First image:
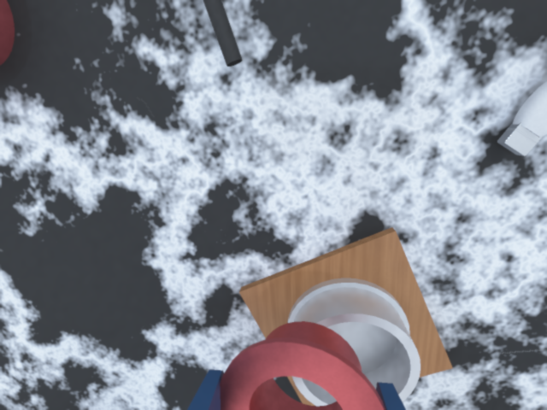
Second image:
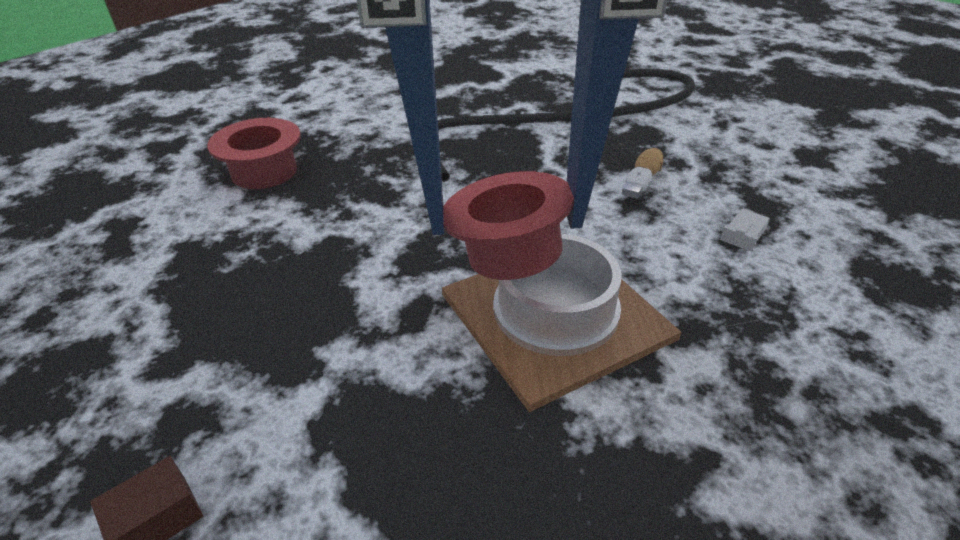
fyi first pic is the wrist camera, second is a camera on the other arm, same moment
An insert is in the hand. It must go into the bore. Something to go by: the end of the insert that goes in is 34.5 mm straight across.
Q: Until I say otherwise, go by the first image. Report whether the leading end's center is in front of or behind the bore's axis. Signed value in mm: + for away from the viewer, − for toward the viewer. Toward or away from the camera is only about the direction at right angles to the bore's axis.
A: -6.4
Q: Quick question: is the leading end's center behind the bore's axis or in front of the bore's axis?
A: in front
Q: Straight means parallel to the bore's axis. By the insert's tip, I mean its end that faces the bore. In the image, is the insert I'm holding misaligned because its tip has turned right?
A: Yes
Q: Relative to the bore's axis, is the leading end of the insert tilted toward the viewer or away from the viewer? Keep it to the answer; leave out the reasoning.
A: away
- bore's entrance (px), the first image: (353, 368)
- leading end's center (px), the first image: (308, 369)
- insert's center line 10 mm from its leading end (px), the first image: (303, 392)
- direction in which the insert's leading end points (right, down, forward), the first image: [0.27, -0.16, 0.95]
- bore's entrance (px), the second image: (559, 269)
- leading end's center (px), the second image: (515, 251)
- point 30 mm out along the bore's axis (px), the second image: (566, 201)
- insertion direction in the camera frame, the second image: [0.02, 0.76, 0.65]
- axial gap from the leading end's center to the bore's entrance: 6.1 mm
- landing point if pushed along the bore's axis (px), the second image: (515, 264)
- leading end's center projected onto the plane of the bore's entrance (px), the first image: (308, 355)
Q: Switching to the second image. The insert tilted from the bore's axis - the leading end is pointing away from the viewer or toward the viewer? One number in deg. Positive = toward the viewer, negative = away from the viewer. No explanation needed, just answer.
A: 5
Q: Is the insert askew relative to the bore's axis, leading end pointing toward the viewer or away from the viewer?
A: toward
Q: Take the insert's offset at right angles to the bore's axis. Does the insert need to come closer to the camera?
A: Yes.
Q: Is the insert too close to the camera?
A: No.
